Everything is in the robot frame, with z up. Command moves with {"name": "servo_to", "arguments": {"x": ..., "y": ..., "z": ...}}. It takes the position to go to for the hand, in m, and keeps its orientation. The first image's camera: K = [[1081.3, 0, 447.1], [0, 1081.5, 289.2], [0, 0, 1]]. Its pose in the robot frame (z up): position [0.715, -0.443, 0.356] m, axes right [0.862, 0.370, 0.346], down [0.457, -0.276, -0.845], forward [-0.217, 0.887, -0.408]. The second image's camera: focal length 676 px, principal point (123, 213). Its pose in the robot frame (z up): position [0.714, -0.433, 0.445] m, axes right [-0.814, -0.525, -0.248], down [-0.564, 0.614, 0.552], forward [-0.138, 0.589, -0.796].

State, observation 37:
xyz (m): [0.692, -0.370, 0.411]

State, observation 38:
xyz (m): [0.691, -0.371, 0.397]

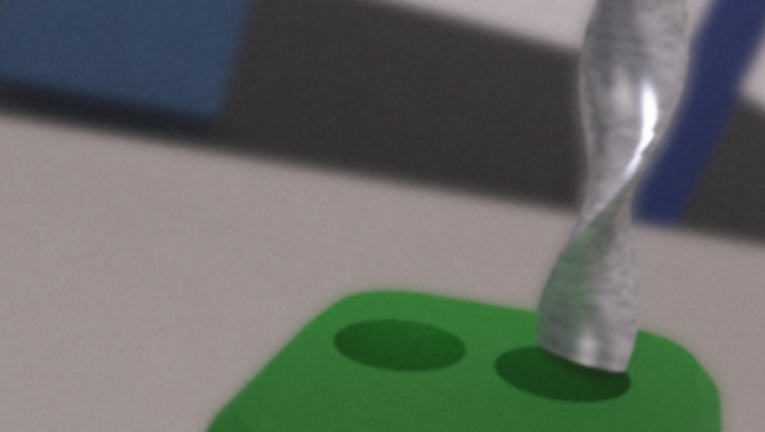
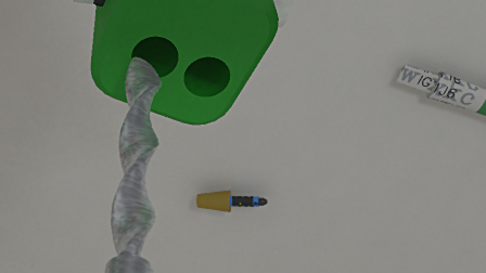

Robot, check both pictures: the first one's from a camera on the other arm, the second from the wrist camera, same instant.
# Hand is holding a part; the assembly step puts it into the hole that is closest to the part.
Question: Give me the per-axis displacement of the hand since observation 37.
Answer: [-0.001, -0.001, -0.014]
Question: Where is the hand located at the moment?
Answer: [0.691, -0.371, 0.397]
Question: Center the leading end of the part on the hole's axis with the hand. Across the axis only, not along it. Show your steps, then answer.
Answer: Now at [0.691, -0.371, 0.397]
Move by [0.000, -0.003, 0.000]
x: 0.691 + 0.000 = 0.691
y: -0.371 - 0.003 = -0.374
z: 0.397 + 0.000 = 0.397
=> {"name": "servo_to", "arguments": {"x": 0.691, "y": -0.374, "z": 0.397}}
